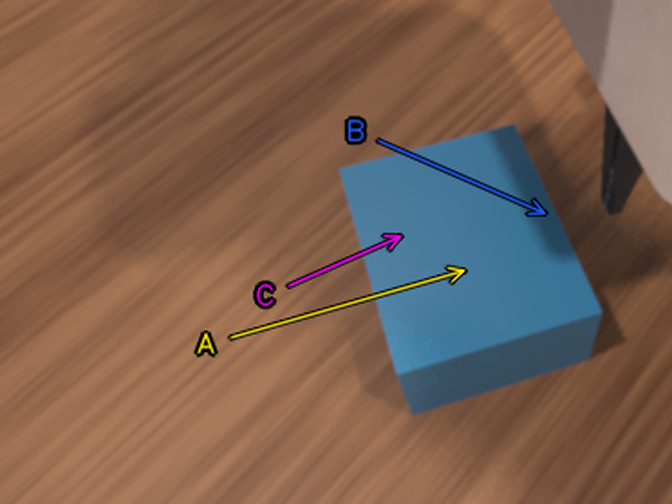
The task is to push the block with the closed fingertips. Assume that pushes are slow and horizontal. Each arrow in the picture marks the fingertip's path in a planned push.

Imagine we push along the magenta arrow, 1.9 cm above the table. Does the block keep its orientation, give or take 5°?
No
